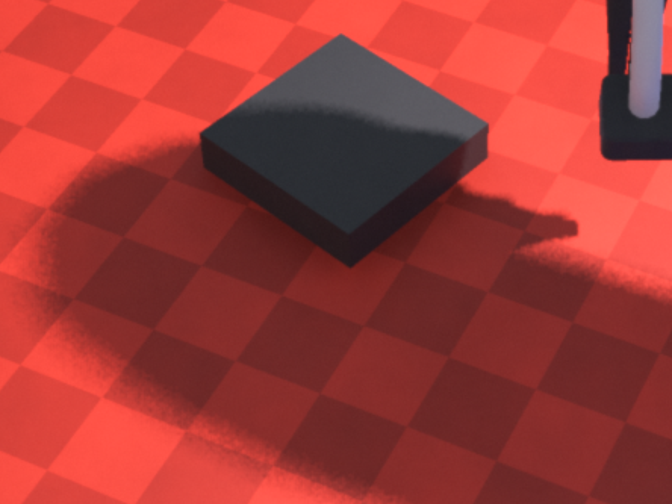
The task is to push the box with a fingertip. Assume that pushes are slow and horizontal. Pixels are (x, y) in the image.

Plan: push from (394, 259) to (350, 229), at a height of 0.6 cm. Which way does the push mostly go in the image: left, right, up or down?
left

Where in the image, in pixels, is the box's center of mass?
(345, 145)

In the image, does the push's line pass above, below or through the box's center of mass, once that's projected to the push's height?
Below it

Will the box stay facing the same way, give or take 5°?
No.
